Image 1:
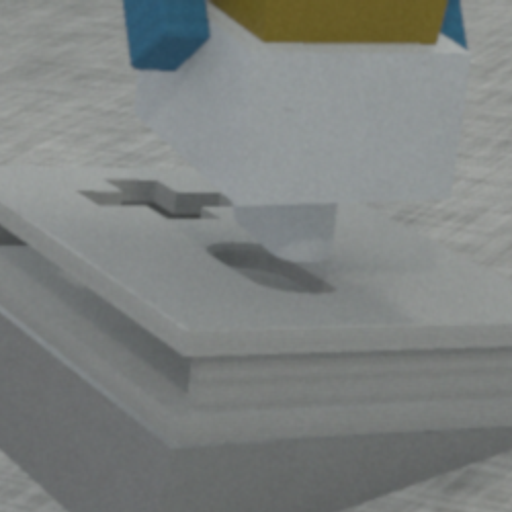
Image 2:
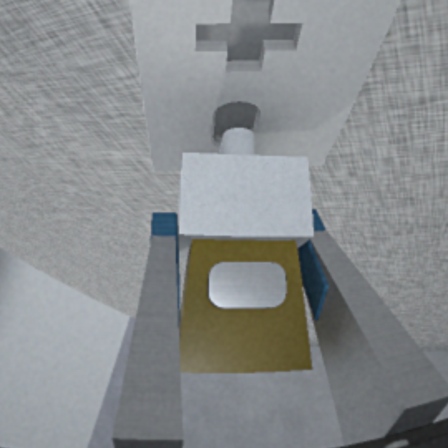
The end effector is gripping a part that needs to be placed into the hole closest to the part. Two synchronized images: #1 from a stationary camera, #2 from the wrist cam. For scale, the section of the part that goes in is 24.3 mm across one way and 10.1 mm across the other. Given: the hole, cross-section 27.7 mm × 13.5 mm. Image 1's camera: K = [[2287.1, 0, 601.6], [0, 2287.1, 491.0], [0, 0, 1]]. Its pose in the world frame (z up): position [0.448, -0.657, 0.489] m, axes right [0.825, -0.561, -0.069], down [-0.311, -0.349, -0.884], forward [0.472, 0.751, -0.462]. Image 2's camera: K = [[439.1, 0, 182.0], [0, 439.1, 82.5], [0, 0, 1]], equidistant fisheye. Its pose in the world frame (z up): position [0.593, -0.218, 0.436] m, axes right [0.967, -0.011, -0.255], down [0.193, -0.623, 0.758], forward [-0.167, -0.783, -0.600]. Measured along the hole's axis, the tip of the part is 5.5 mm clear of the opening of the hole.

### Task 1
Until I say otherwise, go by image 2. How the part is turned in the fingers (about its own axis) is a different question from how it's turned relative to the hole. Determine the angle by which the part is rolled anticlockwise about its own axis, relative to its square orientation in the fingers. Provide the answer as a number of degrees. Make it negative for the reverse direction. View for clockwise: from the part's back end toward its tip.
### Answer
0
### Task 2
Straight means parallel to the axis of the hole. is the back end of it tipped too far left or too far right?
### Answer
left
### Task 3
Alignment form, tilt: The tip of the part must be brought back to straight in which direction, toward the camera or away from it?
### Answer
The tip must be brought back 5° away from the camera.
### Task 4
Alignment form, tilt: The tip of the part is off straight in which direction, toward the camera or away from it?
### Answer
The tip is off straight by 5° toward the camera.
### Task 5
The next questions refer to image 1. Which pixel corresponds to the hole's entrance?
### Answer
[274, 267]
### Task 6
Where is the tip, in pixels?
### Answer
[280, 235]
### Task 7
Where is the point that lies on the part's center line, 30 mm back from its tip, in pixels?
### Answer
[301, 51]
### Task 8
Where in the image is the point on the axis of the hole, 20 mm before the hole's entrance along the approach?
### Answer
[287, 143]
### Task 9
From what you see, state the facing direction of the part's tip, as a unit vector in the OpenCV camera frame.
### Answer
[-0.16, 0.89, 0.42]
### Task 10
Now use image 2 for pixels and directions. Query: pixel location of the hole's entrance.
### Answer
[234, 127]
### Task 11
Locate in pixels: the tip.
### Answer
[235, 143]
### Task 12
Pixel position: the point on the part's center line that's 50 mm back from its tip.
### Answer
[235, 296]
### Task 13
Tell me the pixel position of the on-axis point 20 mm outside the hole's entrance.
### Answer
[239, 181]
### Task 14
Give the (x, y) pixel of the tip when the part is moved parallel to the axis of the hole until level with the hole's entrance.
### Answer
[234, 129]
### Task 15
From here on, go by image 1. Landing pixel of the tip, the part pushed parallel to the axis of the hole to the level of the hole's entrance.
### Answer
[277, 269]
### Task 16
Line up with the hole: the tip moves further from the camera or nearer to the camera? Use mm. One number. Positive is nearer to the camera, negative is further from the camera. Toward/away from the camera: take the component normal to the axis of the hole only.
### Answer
-1.1
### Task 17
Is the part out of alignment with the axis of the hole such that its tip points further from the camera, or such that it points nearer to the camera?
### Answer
further
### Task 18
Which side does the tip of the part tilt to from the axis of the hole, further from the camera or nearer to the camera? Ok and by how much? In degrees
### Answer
further, 6°
